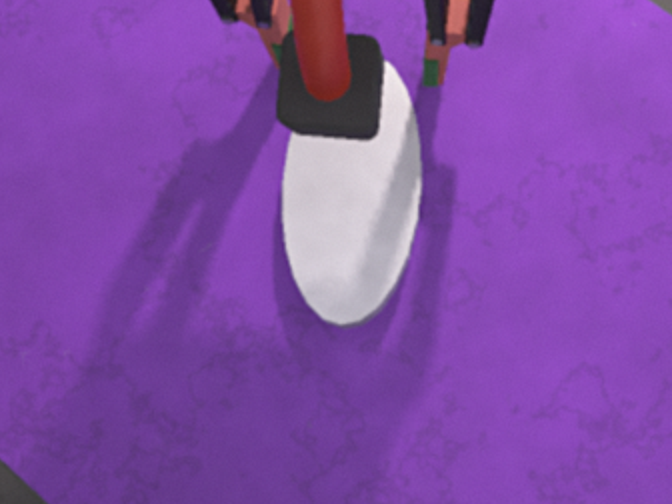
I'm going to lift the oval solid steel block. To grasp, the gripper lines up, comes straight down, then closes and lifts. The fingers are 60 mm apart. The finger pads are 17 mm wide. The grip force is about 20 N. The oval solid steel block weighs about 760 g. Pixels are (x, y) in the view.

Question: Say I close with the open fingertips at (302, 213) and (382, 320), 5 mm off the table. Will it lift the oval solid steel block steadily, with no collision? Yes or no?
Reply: No
